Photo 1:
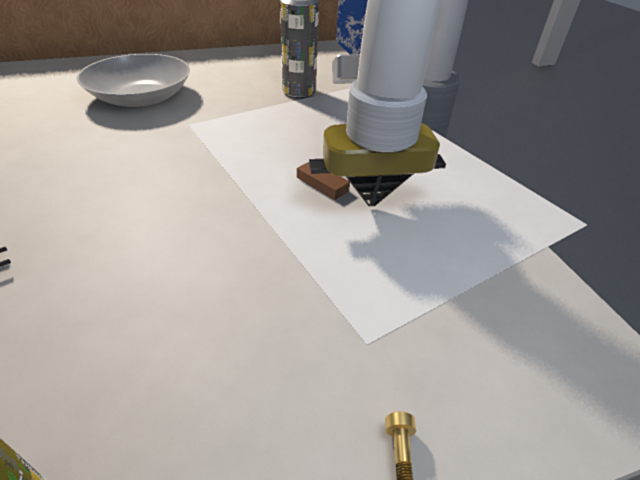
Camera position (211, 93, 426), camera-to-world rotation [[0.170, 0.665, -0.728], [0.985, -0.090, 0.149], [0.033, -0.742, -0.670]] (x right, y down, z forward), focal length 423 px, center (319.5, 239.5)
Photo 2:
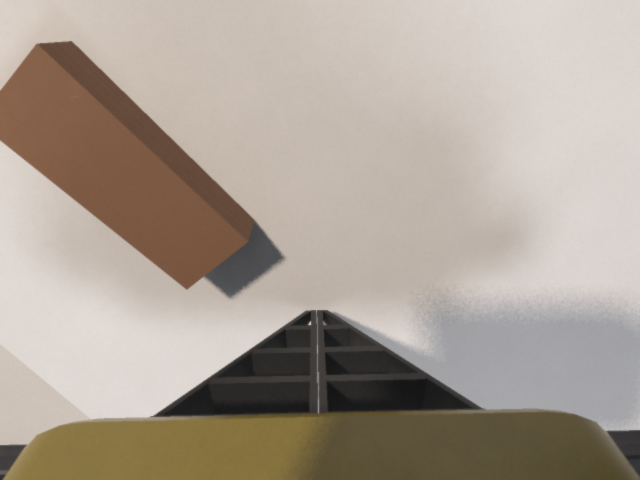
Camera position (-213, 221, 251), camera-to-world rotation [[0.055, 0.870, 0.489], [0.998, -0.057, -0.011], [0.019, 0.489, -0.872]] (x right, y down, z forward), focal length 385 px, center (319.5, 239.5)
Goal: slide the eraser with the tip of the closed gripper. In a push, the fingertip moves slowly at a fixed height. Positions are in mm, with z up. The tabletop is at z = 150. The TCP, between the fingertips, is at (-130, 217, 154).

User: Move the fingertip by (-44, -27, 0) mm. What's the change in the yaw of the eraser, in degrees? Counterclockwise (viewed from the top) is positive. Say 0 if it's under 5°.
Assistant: 9

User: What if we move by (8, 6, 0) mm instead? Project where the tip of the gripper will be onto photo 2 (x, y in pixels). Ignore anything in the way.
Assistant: (336, 332)
